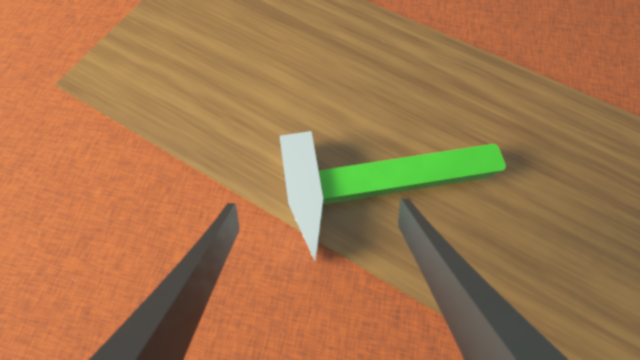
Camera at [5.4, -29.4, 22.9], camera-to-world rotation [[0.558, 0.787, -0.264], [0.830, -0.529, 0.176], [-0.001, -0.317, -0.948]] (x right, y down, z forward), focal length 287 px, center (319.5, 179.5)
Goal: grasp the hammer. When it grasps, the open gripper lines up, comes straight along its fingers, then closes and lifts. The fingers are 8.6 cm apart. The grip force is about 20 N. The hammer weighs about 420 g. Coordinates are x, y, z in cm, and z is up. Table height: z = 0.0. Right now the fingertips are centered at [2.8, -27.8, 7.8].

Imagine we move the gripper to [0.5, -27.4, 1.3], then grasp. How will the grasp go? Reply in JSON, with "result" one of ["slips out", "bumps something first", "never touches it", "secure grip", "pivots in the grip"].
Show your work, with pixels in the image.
Open fingertips: [251, 205] and [362, 202]
Their height above the table: 1.3 cm
Way in: clear.
The fingers overlap it by 2.3 cm from their tips.
Width at the pads: 2.8 cm
Once gripped, the pads press on it about 5° from head-on.
Weight: about 420 g
Center of mass: [313, 184]
The pads can hold that.
Answer: {"result": "secure grip"}

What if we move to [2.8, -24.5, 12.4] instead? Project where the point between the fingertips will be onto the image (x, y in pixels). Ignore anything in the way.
[386, 145]

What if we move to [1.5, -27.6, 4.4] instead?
[310, 207]

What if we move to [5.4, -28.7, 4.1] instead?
[329, 268]

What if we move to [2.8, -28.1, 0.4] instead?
[315, 235]
